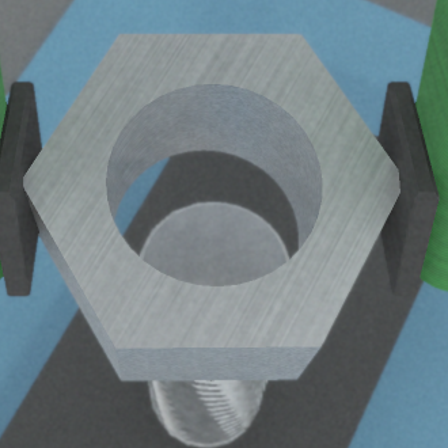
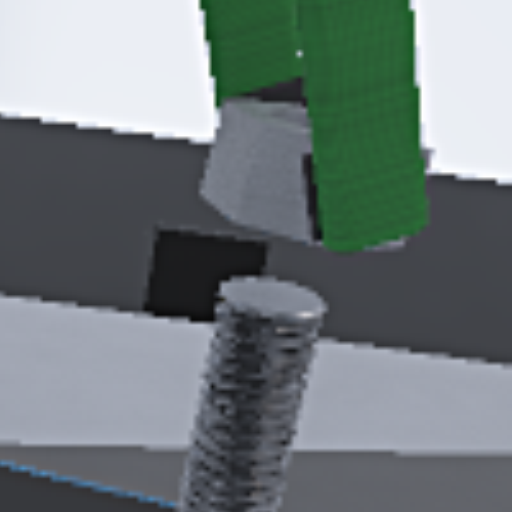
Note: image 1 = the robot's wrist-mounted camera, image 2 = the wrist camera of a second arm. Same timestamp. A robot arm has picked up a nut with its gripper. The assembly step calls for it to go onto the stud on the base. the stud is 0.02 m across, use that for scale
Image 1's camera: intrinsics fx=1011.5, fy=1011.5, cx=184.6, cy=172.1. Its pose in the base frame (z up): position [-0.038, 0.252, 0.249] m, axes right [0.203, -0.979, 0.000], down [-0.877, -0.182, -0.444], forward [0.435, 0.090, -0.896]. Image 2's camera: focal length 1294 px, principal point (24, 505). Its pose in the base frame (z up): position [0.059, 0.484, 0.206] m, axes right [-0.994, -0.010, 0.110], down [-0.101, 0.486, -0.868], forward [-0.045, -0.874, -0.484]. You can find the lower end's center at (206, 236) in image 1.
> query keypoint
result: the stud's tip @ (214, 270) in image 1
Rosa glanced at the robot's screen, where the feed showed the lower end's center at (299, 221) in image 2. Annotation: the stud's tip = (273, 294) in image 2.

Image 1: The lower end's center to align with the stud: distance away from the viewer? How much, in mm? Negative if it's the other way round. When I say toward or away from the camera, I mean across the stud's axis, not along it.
1.5
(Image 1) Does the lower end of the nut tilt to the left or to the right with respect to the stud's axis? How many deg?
left, 2°
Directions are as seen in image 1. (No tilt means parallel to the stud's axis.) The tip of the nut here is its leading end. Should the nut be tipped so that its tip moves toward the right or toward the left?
Its tip should move toward the right.
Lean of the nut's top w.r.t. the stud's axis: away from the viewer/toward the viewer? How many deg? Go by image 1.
toward, 5°
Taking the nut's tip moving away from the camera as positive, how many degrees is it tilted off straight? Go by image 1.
5°
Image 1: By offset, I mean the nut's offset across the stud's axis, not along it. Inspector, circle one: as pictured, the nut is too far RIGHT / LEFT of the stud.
Left
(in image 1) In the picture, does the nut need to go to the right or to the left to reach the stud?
It needs to go to the right.
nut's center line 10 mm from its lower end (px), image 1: (210, 205)
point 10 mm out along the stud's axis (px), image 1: (216, 239)
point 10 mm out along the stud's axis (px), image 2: (284, 242)
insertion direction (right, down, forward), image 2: [-0.11, 0.87, 0.48]
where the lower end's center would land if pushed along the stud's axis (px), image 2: (282, 297)
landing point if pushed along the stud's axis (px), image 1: (203, 281)
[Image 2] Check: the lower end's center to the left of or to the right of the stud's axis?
right
